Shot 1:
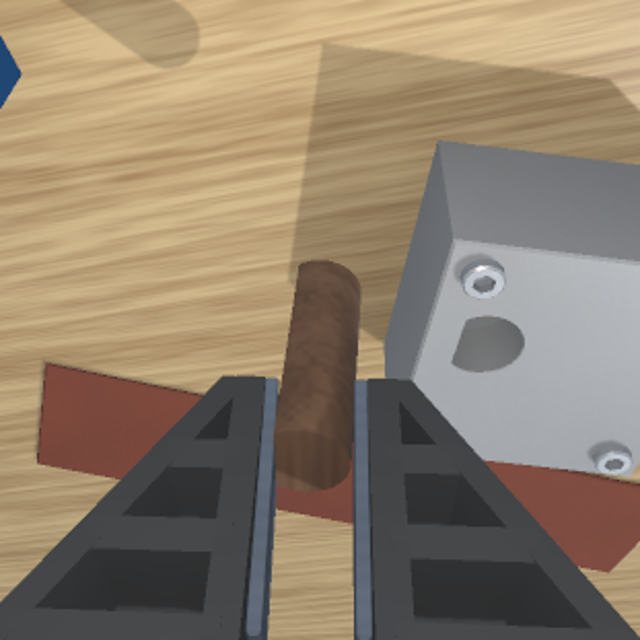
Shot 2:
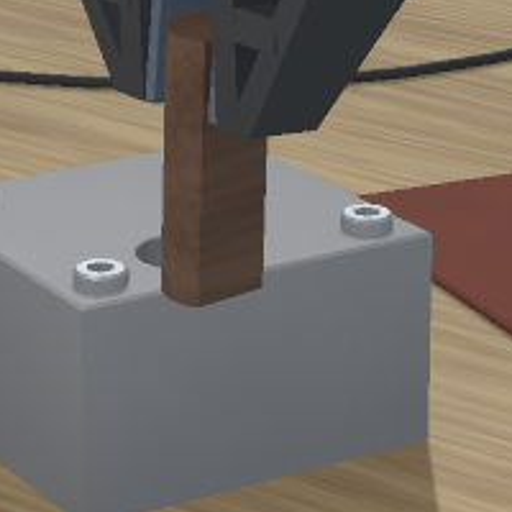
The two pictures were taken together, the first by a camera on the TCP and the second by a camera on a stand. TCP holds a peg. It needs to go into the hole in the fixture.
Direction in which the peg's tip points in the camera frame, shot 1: [0.11, -0.64, 0.76]

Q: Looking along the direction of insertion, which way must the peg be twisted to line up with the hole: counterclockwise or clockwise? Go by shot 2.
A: clockwise

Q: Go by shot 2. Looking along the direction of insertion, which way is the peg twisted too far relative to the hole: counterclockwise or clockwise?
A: counterclockwise
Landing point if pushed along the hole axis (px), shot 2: x=211, y=348
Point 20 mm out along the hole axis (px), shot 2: x=187, y=84

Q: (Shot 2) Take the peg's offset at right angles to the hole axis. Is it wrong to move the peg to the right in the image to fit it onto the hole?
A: Yes
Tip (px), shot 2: x=211, y=288
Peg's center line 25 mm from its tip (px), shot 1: x=305, y=435
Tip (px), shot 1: x=321, y=290
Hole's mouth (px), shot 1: x=483, y=345
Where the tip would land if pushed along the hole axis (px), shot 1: x=322, y=258
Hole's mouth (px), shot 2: x=188, y=251
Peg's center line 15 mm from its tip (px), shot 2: x=215, y=153

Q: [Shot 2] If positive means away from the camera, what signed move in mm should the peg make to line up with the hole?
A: +29.5 mm
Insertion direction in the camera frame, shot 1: [0.06, -0.65, 0.75]

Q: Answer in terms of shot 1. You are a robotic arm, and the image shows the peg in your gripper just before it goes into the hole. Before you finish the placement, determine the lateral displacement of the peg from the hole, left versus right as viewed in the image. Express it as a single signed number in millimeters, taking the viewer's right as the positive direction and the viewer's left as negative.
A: -22.2 mm

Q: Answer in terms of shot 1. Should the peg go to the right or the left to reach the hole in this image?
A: The right
